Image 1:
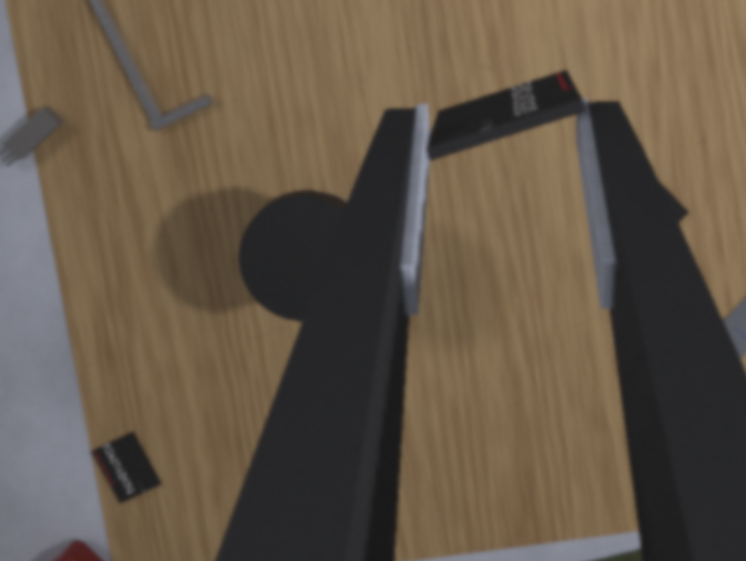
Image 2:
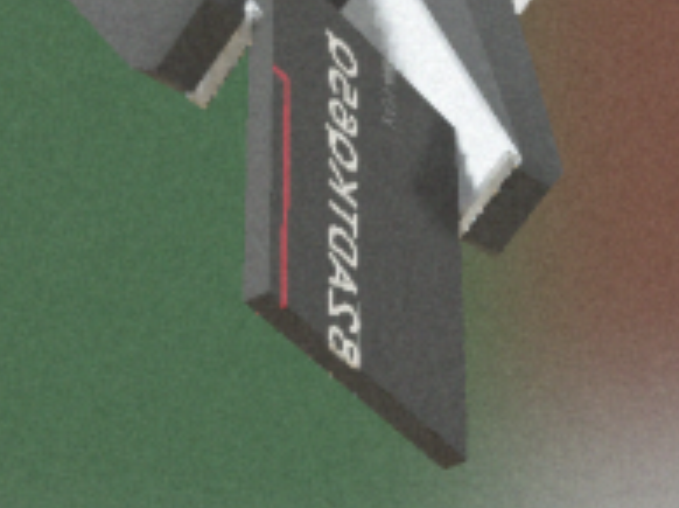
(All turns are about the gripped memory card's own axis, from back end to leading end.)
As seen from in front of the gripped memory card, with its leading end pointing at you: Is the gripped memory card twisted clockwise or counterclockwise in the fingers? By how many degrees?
clockwise, 16°
